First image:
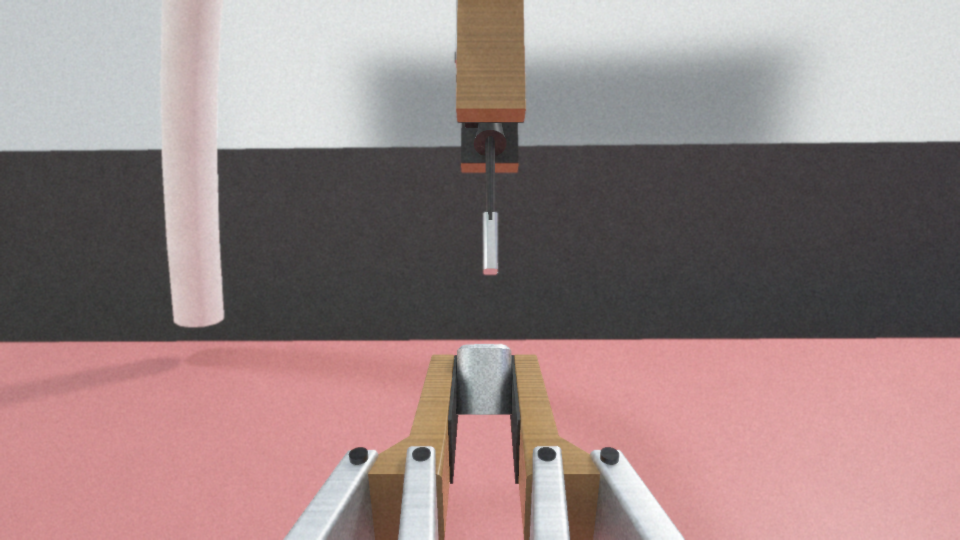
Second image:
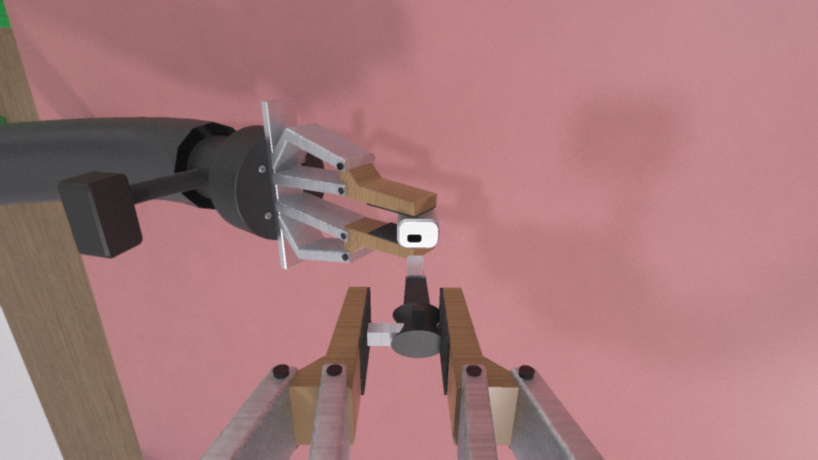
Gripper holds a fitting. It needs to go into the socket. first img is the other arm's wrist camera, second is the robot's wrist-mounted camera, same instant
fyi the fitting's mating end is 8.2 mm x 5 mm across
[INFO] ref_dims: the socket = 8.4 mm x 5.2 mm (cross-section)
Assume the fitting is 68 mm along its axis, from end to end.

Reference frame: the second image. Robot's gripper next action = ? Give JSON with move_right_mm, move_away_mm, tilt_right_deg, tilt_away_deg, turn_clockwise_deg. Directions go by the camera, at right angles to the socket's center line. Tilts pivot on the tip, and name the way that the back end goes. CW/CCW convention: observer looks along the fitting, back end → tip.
{"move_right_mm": 0.0, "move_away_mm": 0.0, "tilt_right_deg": 0, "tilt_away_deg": 0, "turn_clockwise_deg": 0}
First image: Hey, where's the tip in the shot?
(490, 271)
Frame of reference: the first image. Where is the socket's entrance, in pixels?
(490, 347)
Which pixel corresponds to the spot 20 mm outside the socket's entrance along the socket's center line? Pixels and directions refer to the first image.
(490, 289)
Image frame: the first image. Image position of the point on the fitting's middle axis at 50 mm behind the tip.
(490, 142)
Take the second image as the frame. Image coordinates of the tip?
(415, 259)
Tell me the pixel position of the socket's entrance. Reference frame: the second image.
(414, 238)
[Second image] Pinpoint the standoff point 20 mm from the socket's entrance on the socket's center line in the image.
(414, 254)
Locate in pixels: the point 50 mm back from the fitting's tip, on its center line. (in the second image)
(417, 316)
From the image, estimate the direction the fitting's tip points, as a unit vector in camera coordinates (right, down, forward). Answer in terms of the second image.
[-0.01, -0.41, 0.91]
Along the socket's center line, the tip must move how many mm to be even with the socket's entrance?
26.5 mm
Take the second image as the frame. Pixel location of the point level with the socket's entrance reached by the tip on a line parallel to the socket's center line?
(414, 238)
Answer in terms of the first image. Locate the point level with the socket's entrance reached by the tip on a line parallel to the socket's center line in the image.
(490, 347)
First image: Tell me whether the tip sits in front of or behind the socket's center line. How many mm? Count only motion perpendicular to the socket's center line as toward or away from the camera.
0.0 mm
